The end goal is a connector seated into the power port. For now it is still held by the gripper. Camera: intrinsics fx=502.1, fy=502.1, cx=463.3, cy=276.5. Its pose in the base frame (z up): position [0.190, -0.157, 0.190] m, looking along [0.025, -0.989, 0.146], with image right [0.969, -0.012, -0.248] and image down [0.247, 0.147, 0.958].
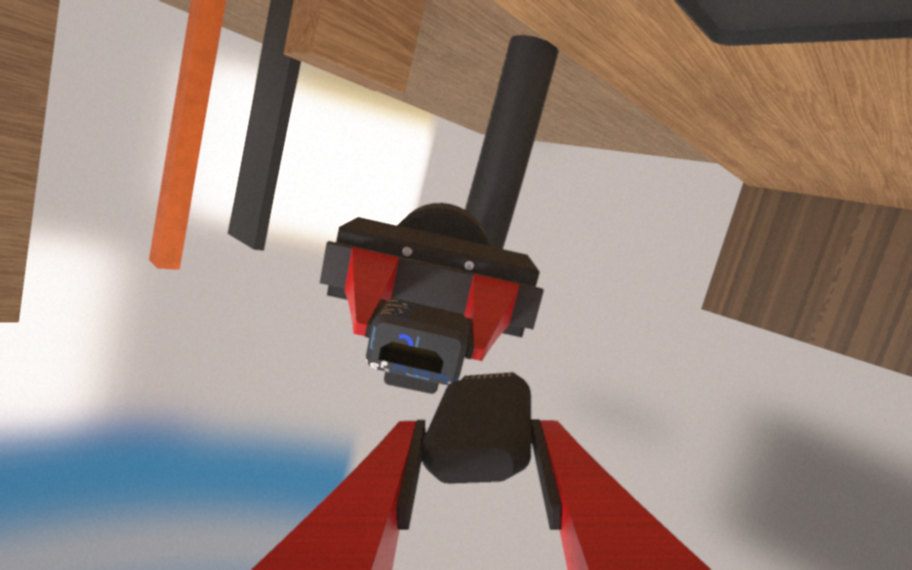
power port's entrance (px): [411, 356]
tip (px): [490, 384]
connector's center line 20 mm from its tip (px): [484, 410]
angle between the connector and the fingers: 7°
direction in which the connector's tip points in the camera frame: [0.13, -0.16, 0.98]
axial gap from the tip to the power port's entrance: 0.0187 m
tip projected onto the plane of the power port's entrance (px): [488, 361]
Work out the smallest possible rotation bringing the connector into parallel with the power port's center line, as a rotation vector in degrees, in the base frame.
[2, 0, -6]
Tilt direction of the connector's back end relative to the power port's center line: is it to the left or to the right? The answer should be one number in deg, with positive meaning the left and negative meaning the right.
+6
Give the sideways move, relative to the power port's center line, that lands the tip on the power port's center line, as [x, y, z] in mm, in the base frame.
[-27.1, -0.4, 5.2]
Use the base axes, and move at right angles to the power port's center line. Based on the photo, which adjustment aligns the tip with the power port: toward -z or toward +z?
+z
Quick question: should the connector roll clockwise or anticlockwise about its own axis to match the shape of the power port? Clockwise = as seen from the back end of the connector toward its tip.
clockwise
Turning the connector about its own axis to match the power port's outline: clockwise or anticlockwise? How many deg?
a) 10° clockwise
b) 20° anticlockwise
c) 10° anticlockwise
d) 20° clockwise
d
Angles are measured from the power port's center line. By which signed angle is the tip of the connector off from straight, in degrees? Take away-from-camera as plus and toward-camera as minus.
+2°
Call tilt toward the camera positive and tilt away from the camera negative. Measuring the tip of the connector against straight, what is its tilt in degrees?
-2°
